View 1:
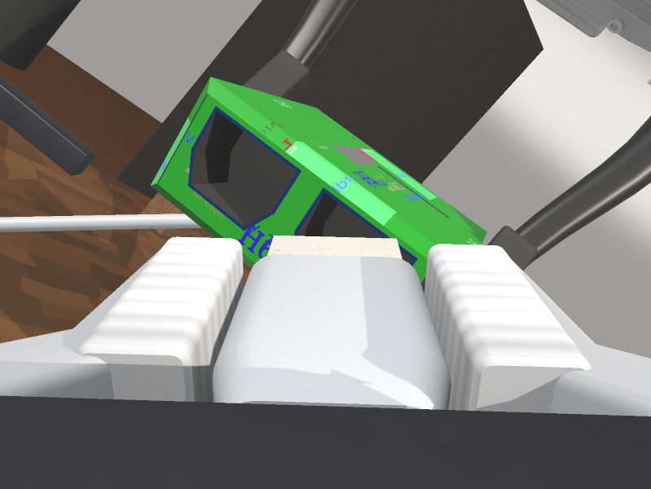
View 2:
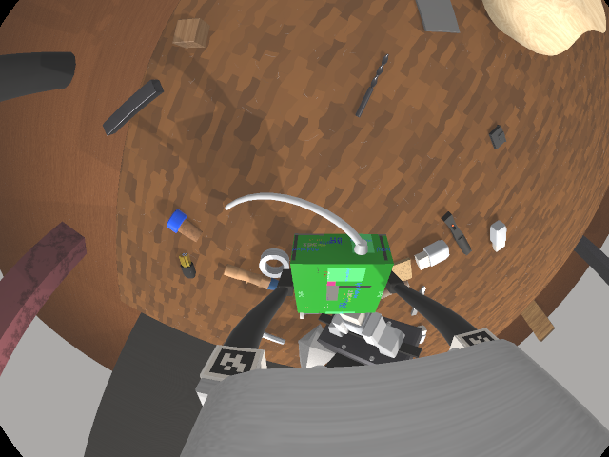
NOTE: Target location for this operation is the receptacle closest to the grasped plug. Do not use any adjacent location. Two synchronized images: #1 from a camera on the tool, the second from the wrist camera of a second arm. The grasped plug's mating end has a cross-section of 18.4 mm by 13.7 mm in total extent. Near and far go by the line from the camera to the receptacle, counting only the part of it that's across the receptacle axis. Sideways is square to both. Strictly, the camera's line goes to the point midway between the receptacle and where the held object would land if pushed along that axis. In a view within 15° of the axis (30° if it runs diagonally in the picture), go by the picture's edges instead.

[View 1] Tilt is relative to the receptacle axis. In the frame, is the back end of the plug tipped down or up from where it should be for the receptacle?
down
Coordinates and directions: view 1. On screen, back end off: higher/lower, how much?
Lower, 20°
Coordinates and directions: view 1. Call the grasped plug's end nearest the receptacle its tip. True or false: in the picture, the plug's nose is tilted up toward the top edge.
True
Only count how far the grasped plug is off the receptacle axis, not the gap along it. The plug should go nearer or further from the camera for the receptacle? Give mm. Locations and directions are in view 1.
Further, 0.9 mm.
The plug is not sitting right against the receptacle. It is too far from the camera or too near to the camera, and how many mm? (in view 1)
Too near to the camera, by 0.9 mm.
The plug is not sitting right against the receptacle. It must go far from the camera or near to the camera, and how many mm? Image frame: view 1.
Far from the camera, by 0.9 mm.
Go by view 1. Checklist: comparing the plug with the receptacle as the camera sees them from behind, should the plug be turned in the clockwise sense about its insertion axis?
Yes
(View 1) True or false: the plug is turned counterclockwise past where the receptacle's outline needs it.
True
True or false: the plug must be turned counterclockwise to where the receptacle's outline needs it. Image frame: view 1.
False
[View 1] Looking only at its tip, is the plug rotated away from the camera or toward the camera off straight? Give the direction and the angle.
Away from the camera, 8°
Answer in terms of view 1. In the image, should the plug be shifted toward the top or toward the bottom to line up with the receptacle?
Toward the top
